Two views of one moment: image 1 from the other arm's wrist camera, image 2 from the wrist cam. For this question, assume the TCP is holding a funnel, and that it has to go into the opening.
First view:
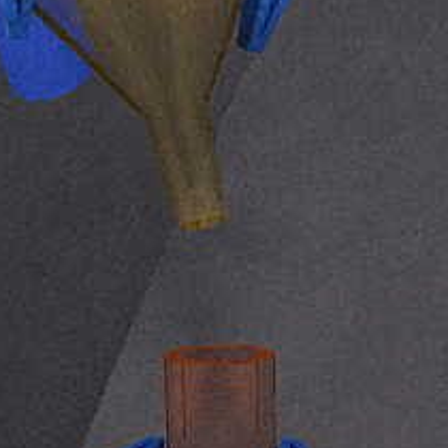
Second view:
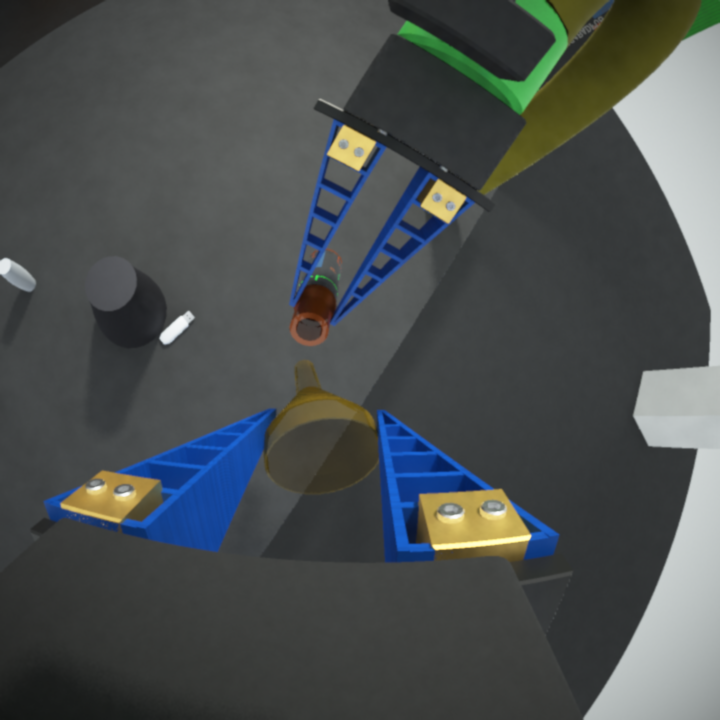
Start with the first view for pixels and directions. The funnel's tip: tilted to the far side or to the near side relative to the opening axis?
far side
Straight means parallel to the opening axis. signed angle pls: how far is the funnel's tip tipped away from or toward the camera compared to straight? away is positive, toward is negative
+6°
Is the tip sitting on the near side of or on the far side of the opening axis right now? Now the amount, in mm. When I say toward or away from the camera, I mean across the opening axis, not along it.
6.6 mm to the far side
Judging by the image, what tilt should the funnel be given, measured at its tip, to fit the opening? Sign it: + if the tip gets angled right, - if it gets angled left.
-13°
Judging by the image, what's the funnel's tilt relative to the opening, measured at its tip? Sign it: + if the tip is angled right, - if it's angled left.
13°
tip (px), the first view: (204, 224)
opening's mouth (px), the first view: (219, 354)
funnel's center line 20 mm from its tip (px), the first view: (179, 126)
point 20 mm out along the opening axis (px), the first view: (218, 250)
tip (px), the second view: (303, 367)
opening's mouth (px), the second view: (309, 329)
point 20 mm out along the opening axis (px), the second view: (304, 350)
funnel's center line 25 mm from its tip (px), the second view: (311, 400)
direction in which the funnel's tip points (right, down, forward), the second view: [-0.25, -0.56, 0.79]
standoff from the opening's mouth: 24.8 mm
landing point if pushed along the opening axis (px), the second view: (309, 340)
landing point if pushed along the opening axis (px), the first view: (205, 348)
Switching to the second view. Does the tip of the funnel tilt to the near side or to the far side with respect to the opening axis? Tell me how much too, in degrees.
4° to the far side
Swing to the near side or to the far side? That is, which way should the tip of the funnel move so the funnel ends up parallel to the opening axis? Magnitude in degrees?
4° to the near side
